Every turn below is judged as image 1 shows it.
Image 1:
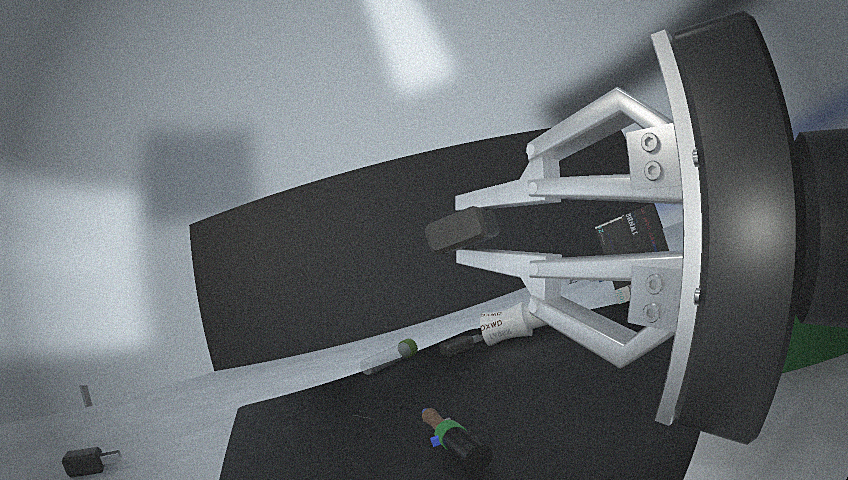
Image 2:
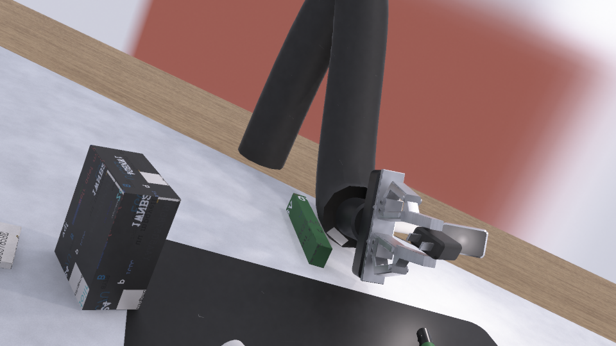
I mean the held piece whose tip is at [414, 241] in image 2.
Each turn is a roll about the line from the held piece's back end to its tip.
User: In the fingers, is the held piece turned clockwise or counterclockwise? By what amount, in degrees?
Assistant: 20° counterclockwise
